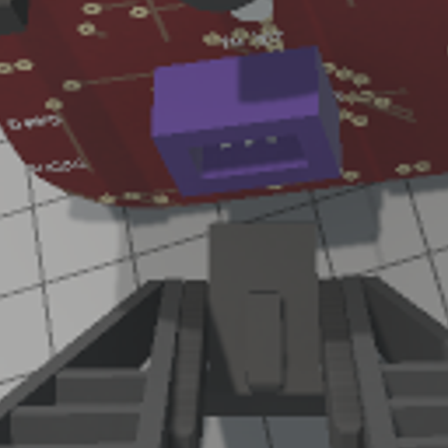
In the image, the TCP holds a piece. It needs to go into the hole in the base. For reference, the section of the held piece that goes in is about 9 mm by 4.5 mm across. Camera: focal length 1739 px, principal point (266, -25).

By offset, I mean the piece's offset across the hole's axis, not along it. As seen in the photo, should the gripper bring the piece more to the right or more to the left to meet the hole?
It should bring it more to the left.

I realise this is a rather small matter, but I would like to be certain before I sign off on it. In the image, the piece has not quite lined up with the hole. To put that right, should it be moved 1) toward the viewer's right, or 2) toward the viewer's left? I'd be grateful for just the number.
2

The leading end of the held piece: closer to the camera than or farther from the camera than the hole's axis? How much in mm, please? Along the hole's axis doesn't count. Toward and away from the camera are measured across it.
4.0 mm farther

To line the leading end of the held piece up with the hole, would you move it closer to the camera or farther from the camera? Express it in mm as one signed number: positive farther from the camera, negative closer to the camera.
-4.0

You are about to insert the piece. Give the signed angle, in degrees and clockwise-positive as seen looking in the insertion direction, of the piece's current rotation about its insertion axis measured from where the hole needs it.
+14°

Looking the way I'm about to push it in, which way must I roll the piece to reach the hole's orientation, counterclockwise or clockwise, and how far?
Counterclockwise, 14°.

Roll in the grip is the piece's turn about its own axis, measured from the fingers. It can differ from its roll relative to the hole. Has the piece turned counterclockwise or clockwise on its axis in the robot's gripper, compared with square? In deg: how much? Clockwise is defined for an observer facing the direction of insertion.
1° clockwise

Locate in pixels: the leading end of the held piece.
(261, 232)

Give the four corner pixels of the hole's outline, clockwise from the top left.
(186, 148), (296, 134), (308, 165), (201, 179)

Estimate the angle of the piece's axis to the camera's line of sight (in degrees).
64

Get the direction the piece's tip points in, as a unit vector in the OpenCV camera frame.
[-0.02, -0.82, 0.57]

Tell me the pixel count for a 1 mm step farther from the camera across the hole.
6.5

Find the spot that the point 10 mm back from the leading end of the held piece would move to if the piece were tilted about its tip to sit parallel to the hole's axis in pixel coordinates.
(261, 339)

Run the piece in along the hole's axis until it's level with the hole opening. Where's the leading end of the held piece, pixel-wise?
(261, 182)
